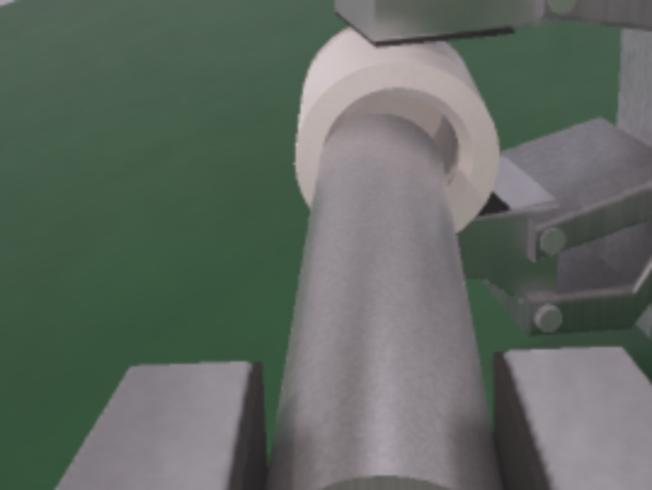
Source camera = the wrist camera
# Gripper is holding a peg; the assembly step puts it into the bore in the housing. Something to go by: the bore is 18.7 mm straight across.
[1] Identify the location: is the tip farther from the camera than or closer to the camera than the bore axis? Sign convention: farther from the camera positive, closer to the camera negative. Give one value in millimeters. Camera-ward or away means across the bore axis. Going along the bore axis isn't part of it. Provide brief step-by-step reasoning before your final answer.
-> Tip at [380, 172], bore at [397, 159]
Gap along the axis ≈ 0.5 mm
Pushed straight in, it lands at [380, 171]
Its miss has a component of 9.0 px farther from the camera
Scale that way ≈ 6.33 px/mm
Offset = 9.0 / 6.33 = 1.4 mm
=> 1.4
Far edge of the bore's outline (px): [405, 217]
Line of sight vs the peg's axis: 24°
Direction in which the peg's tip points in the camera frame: [0.00, -0.27, 0.96]
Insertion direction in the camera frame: [-0.04, -0.26, 0.96]
